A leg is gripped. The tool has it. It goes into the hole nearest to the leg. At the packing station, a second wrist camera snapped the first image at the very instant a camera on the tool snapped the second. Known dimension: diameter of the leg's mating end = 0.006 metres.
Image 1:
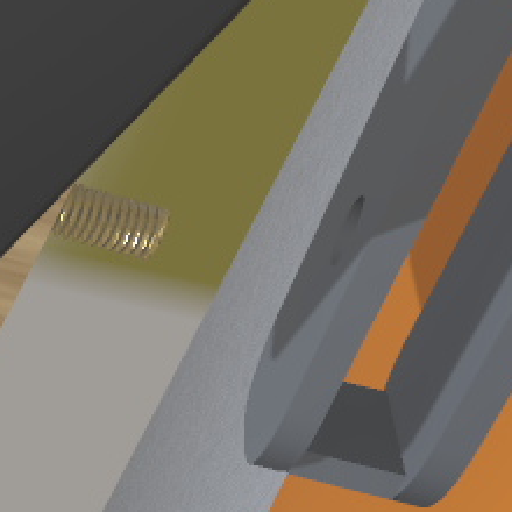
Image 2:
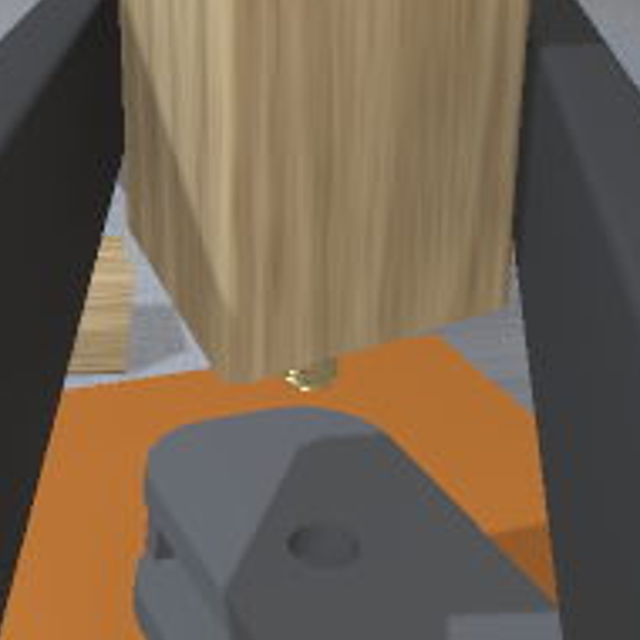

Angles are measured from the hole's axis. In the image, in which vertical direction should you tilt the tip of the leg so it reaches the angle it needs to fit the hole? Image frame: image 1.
Up
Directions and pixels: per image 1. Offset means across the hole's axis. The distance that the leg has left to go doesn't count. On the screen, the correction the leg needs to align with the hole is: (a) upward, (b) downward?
(a) upward
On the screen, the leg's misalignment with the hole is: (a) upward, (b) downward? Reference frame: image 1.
(b) downward
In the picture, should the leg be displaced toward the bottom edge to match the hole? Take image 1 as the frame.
No
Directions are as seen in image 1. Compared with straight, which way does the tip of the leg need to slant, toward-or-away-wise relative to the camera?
Toward the camera
